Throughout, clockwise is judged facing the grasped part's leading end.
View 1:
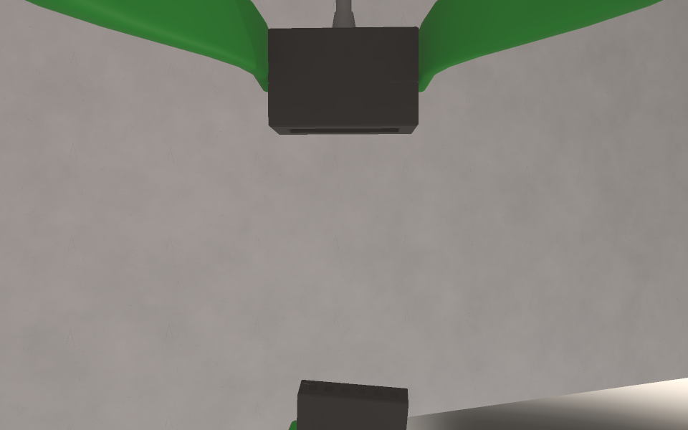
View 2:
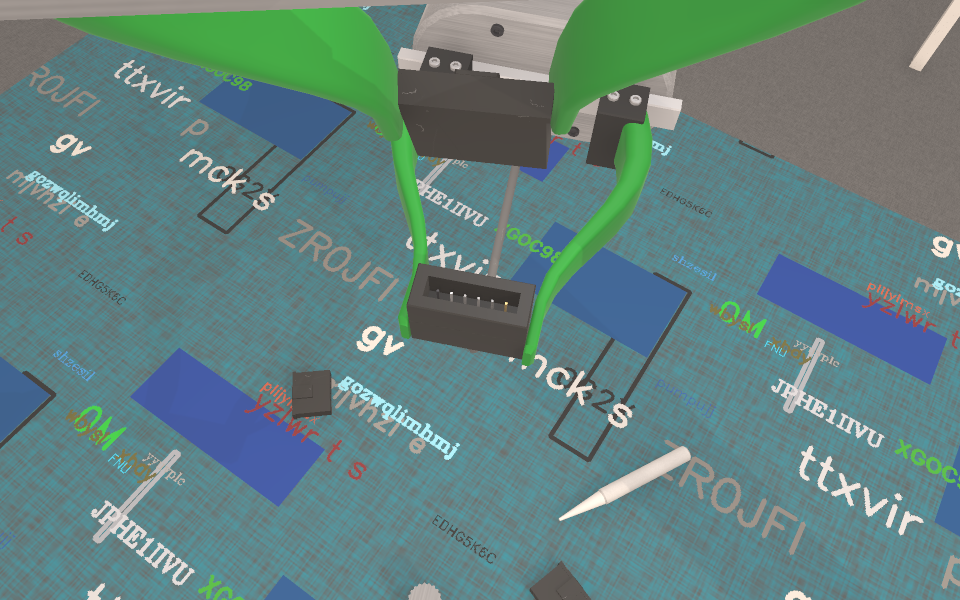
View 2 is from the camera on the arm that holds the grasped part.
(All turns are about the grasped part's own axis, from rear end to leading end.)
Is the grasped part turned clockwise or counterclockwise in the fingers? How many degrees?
Counterclockwise, 11°

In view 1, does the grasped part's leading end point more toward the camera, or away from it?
Toward
